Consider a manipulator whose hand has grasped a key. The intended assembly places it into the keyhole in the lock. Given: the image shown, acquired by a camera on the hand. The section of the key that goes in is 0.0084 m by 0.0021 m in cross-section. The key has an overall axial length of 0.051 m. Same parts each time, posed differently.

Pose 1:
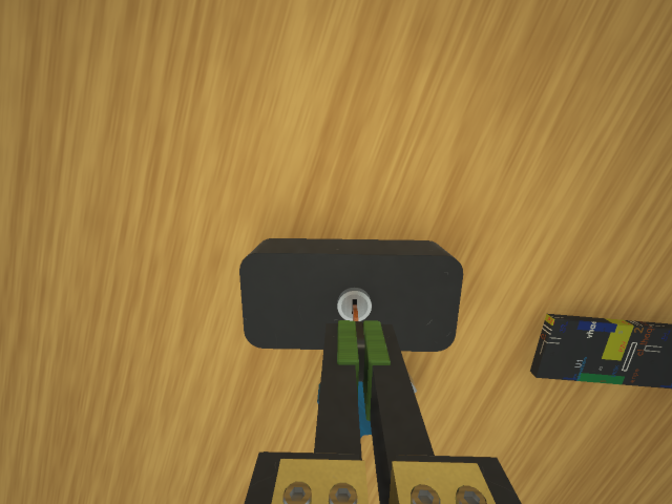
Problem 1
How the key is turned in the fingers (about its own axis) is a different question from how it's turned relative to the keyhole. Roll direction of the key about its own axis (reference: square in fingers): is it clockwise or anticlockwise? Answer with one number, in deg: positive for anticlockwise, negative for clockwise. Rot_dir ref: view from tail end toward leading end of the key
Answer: 0
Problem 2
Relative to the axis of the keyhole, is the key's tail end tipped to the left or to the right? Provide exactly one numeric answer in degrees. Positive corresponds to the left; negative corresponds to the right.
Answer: 0
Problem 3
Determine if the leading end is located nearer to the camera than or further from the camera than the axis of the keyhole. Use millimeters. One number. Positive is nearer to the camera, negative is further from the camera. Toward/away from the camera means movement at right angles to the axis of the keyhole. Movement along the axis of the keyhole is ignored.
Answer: 0.0
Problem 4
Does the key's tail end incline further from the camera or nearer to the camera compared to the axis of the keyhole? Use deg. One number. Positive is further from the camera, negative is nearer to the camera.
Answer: 0
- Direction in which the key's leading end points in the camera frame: [0.02, -0.27, 0.96]

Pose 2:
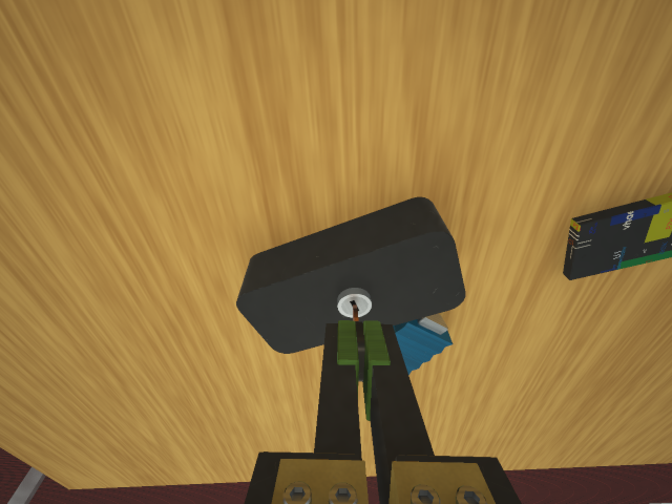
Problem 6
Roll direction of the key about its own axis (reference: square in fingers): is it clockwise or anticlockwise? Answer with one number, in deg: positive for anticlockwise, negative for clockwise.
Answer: 0
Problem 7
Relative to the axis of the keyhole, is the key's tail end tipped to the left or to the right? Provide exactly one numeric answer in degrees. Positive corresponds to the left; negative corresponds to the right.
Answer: 0
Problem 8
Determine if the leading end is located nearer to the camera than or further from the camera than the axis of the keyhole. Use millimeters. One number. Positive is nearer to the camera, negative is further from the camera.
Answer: 0.0
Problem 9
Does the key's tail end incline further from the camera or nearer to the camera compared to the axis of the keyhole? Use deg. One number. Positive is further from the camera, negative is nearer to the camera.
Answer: -21
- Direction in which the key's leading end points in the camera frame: [0.02, -0.27, 0.96]

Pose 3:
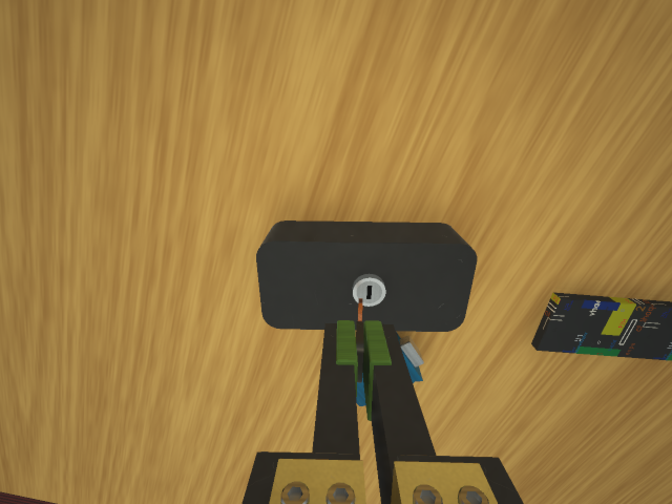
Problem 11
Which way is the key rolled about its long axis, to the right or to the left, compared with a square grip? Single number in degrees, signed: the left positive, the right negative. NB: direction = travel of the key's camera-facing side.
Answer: 0
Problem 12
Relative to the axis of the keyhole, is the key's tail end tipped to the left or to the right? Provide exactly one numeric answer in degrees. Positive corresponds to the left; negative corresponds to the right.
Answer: 4
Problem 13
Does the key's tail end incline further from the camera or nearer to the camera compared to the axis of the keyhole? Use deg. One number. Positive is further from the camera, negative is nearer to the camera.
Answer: -3
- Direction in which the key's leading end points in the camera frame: [0.09, -0.37, 0.93]

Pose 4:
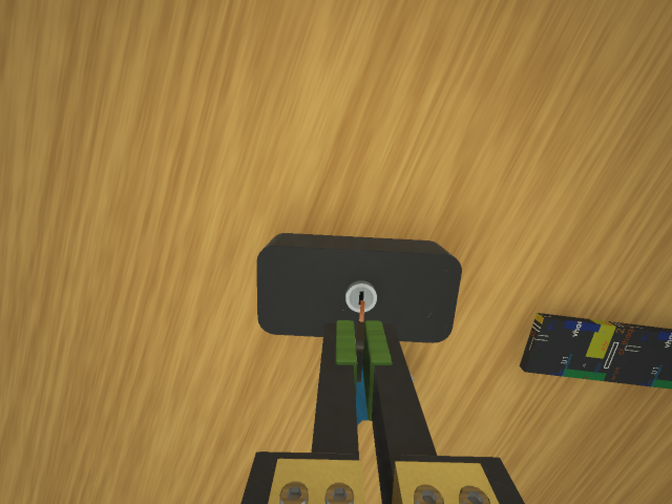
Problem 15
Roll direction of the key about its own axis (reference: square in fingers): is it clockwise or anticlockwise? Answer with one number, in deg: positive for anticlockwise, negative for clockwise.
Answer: -1
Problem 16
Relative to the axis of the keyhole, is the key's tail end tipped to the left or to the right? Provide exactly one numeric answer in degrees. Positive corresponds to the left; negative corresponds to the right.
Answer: 6
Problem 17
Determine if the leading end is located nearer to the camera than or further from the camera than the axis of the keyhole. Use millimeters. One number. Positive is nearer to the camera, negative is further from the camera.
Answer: 4.4
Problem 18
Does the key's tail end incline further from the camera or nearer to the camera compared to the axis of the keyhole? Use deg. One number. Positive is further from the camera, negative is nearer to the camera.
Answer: 3
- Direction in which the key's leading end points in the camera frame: [0.12, -0.33, 0.94]
